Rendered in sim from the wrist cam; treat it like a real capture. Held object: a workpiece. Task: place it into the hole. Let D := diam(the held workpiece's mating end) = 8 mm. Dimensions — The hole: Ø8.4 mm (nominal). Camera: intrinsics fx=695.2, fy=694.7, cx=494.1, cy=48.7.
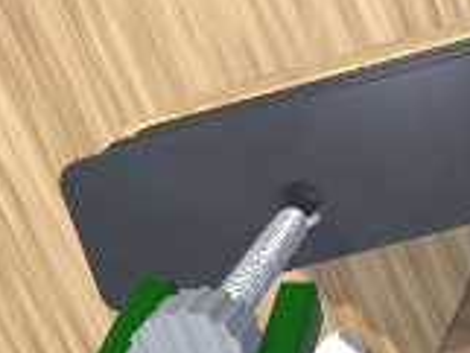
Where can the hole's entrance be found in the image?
(299, 204)

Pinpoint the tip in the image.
(292, 223)

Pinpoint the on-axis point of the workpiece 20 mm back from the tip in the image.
(262, 264)

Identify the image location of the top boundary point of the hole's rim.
(299, 187)

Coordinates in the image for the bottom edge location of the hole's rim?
(300, 221)

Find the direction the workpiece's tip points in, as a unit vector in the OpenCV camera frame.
[0.02, -0.17, 0.99]

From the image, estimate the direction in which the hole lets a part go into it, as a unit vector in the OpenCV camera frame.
[0.02, -0.13, 0.99]

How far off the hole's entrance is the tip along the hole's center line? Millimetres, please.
6.2 mm

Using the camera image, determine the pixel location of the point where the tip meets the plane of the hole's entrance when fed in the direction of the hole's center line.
(300, 213)

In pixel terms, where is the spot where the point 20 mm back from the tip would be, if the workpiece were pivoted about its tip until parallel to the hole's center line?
(262, 261)

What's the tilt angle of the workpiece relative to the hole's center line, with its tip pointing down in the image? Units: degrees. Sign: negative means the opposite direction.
-2

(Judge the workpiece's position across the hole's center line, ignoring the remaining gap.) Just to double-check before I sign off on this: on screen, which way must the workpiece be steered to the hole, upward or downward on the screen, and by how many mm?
Upward, 2.2 mm

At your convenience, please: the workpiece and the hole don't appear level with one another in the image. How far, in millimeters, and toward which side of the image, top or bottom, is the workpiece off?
Toward the bottom, 2.2 mm
